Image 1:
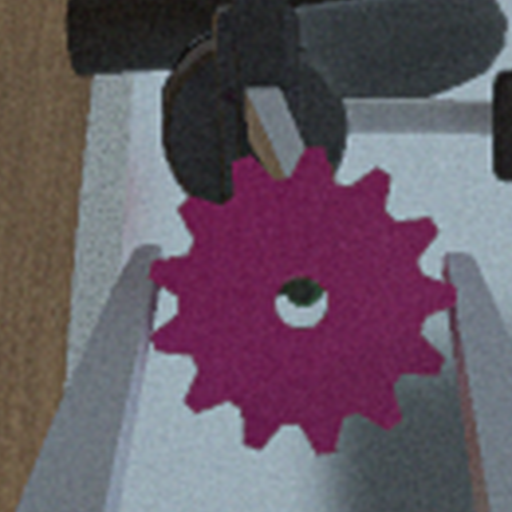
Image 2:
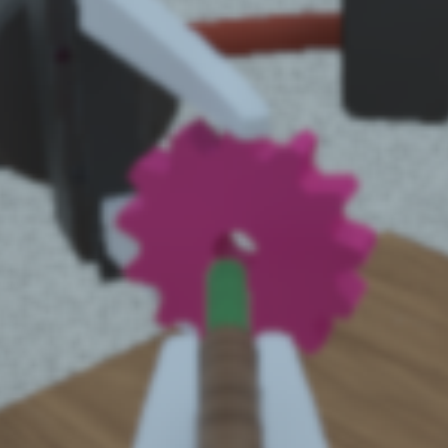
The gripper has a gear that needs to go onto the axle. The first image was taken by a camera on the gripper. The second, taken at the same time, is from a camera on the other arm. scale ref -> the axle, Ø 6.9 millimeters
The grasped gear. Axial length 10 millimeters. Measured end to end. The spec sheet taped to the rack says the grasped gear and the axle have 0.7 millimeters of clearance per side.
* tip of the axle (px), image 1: (303, 292)
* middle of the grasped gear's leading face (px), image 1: (301, 302)
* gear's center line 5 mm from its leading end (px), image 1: (301, 301)
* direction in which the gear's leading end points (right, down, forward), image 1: [-0.02, 0.09, 1.00]
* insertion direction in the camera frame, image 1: [0.03, -0.28, 0.96]
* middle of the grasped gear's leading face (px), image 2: (234, 253)
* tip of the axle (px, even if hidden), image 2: (226, 273)
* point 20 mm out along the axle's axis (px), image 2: (225, 231)
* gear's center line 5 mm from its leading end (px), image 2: (243, 241)
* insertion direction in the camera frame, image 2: [0.05, 0.44, -0.90]
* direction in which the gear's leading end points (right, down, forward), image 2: [-0.32, 0.46, -0.83]
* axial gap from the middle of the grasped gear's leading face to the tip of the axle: 8.9 mm
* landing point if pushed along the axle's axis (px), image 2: (234, 273)
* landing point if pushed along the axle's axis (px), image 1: (303, 284)
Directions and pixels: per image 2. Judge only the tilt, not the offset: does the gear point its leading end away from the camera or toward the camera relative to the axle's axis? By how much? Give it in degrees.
away, 3 deg
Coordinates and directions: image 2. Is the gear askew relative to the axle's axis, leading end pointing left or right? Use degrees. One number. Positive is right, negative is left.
-21
